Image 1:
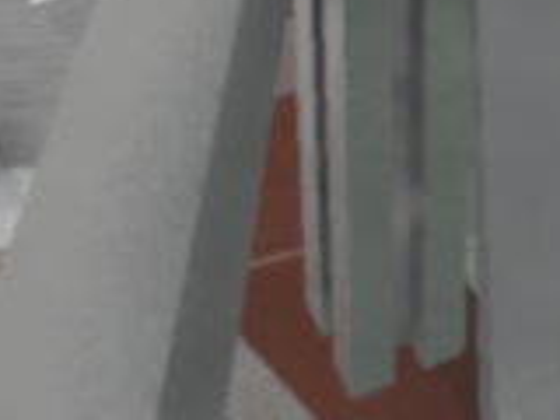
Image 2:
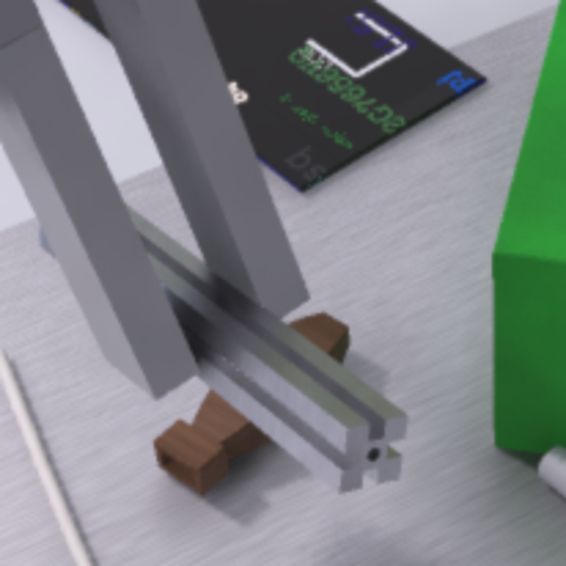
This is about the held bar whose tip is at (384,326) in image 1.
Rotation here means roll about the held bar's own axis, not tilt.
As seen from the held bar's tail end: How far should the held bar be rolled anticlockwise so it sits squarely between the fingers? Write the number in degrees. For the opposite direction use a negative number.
-26

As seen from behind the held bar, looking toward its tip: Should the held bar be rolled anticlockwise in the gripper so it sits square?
no
